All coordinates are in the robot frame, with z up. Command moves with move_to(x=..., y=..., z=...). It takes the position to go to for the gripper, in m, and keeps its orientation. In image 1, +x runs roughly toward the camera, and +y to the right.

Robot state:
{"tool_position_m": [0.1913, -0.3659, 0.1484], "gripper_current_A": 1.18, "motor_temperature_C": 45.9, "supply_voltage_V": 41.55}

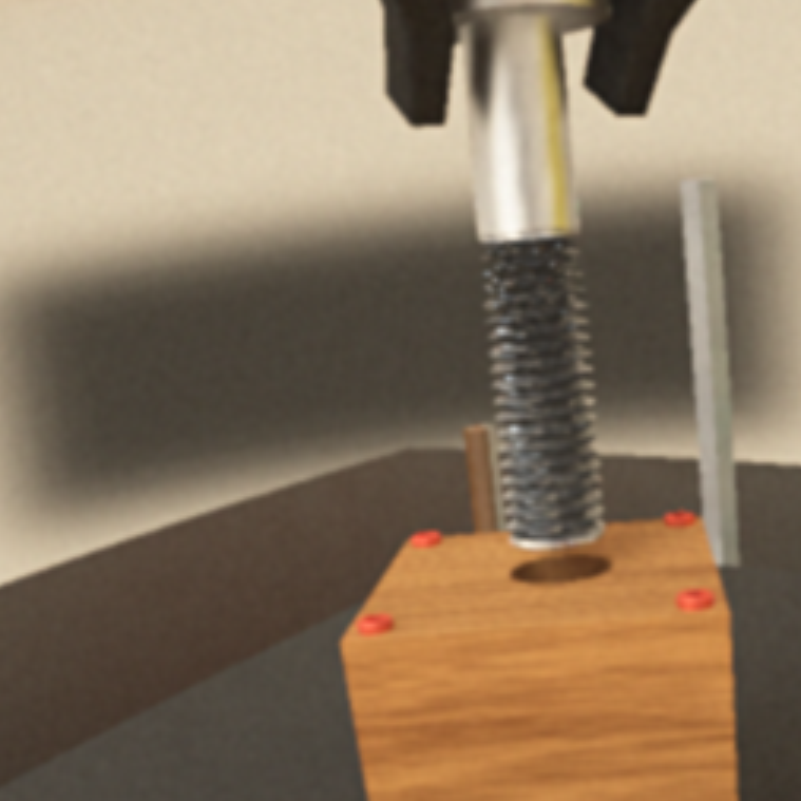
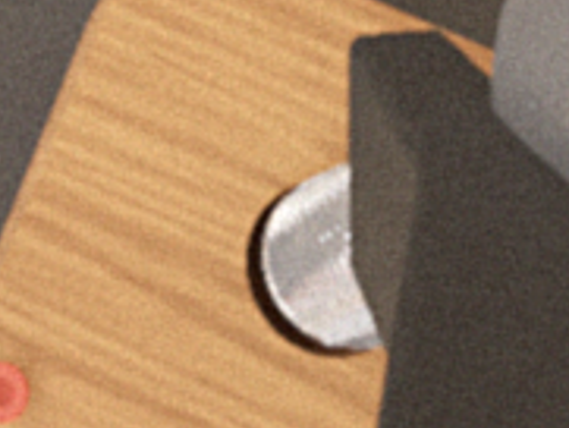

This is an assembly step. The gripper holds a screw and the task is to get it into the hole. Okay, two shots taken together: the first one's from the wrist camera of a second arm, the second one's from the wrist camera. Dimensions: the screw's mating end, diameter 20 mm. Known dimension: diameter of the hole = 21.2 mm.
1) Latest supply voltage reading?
41.55 V
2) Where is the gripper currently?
[0.1913, -0.3659, 0.1484]
